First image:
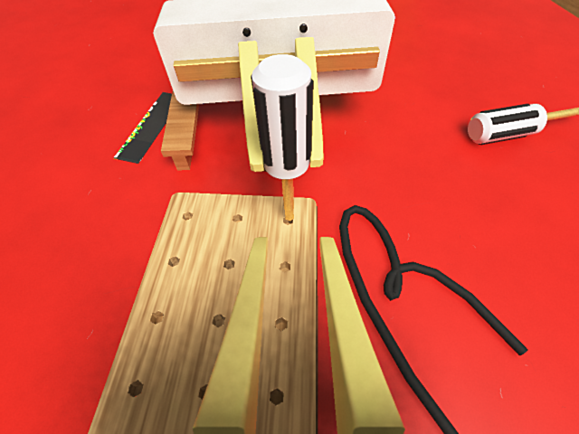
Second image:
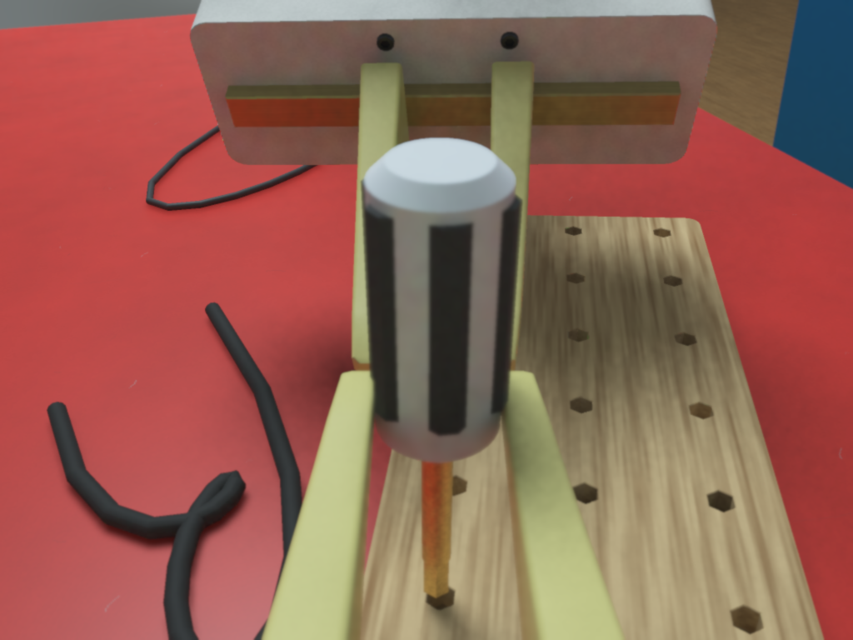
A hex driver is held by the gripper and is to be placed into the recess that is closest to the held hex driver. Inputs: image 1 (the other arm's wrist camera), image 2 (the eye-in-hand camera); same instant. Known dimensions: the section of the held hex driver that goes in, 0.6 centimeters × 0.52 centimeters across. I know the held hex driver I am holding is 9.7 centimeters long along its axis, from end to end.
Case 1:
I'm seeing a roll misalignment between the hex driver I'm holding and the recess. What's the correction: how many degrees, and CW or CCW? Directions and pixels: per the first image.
7° CW
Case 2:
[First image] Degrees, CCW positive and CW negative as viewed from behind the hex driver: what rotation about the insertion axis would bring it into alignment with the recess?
-7°
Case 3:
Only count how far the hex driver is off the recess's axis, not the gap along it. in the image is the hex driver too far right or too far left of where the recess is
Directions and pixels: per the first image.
too far right
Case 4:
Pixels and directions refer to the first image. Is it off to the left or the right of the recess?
right
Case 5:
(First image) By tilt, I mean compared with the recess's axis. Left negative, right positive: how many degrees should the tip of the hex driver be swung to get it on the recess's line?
-2°
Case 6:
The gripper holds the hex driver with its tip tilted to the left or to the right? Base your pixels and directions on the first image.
The tip is tilted to the right.
